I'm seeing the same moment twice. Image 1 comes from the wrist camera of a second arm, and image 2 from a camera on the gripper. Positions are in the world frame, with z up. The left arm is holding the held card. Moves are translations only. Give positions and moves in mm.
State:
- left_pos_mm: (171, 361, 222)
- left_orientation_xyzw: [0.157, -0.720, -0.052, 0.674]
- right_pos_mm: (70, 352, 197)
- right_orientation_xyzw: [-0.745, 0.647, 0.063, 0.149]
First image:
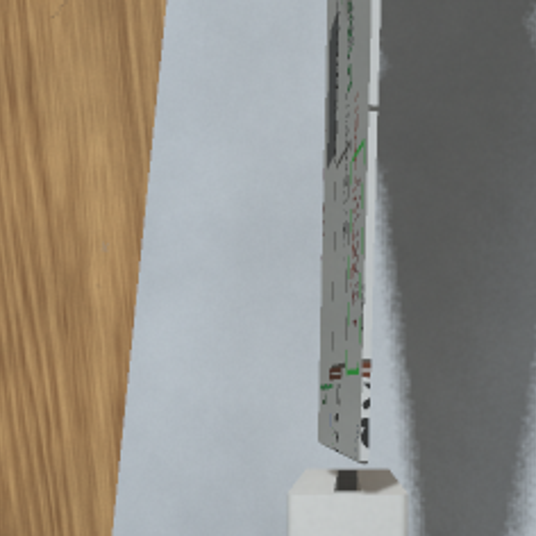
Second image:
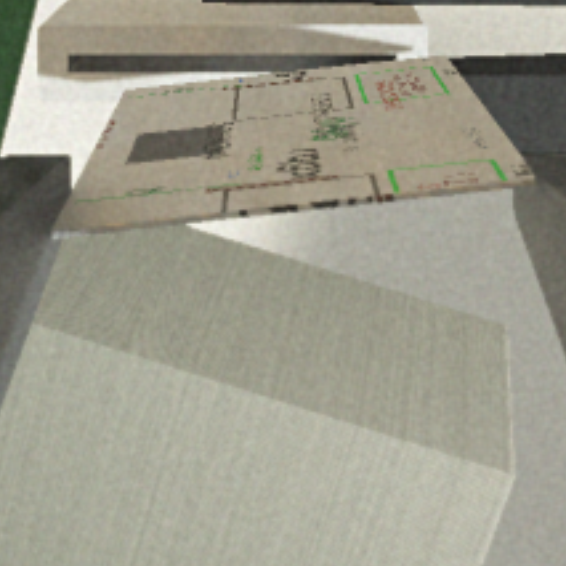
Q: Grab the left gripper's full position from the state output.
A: (171, 361, 222)
